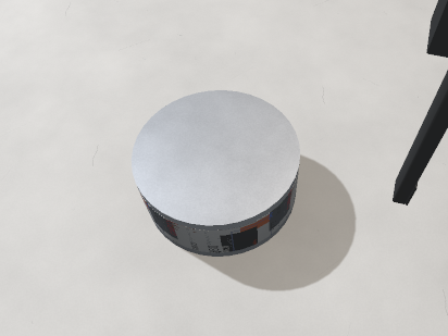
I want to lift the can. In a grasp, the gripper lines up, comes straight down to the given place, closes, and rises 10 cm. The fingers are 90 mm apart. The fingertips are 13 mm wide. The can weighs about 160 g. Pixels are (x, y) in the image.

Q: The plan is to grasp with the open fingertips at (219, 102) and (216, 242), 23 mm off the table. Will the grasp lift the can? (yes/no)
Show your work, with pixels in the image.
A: Way in: clear.
The fingers overlap it by 12 mm from their tips.
Width at the pads: 84 mm
Once gripped, the pads press on it head-on.
Weight: about 160 g
Center of mass: (219, 170), 2 mm horizontally from the middle of where it's gripped
The pads can hold that.
Answer: yes
